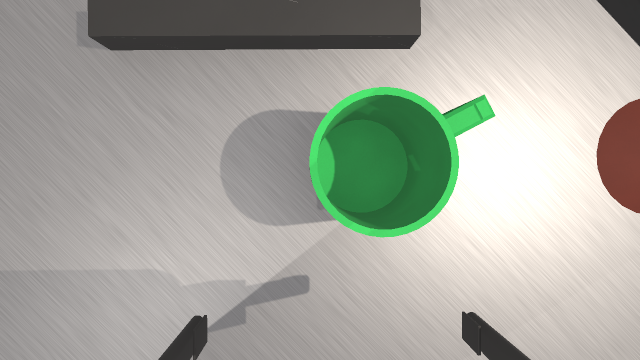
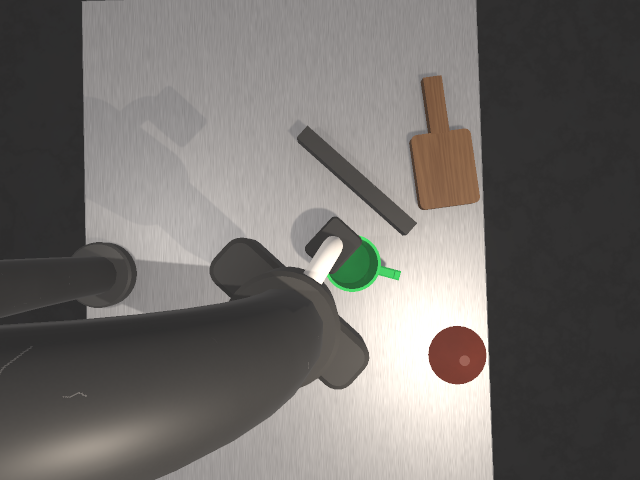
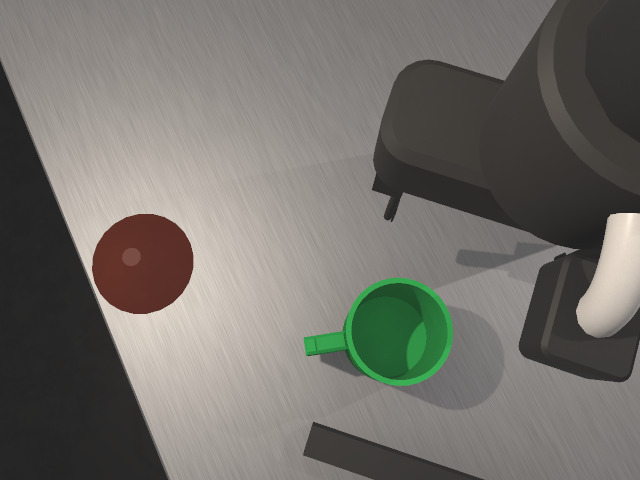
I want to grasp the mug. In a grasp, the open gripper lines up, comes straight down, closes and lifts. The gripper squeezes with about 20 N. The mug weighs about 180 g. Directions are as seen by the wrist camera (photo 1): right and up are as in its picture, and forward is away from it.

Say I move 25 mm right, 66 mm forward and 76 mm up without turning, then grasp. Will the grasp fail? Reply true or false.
false

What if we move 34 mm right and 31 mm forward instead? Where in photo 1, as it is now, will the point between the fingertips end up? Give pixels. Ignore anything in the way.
(405, 302)

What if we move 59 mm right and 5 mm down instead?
(484, 338)

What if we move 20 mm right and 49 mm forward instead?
(370, 292)

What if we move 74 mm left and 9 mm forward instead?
(157, 318)

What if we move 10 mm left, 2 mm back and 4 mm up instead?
(311, 319)

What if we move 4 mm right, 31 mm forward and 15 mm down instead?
(340, 334)

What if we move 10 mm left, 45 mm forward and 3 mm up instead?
(312, 289)
